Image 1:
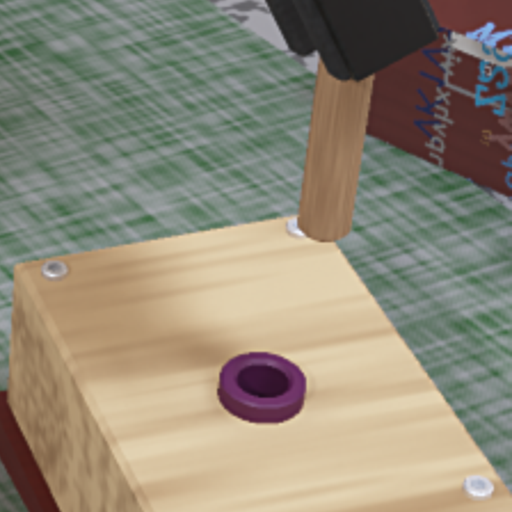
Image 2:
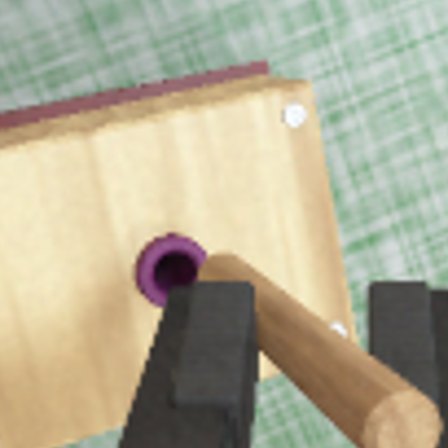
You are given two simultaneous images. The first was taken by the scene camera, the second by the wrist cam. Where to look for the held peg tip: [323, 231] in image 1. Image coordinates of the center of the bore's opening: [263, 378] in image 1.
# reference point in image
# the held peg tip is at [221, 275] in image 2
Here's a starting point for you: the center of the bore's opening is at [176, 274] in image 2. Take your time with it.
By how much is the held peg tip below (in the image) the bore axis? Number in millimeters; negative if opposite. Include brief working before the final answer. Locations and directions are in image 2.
Tip at [221, 275], bore at [176, 274]
Gap along the axis ≈ 29.7 mm
Pushed straight in, it lands at [174, 242]
Its miss has a component of 32.2 px toward the top of the picture
Scale that way ≈ 5.24 px/mm
Offset = 32.2 / 5.24 = 6.1 mm
Answer: -6.1
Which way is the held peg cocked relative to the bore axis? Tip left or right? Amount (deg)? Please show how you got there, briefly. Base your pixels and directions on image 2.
Tip at [221, 275]
50 mm back along its center line: [326, 366]
If it were straight, that would be at [346, 365]
The difference has a component of 20.1 px left
At about 7.96 px/mm, that's 20.1 / 7.96 = 2.5 mm
Its rear end leans asin(2.5 / 50) = 3° that way, so its tip points right
Answer: right, 3°
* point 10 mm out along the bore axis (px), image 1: [270, 331]
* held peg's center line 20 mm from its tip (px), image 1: [338, 121]
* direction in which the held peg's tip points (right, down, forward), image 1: [0.02, 0.80, 0.60]
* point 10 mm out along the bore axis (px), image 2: [190, 285]
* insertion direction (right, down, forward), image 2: [-0.41, -0.16, 0.90]
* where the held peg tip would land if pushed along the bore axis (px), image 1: [300, 375]
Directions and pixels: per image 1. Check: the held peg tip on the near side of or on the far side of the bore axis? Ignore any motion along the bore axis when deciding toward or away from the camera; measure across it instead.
far side
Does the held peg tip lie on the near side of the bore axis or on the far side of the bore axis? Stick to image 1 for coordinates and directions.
far side
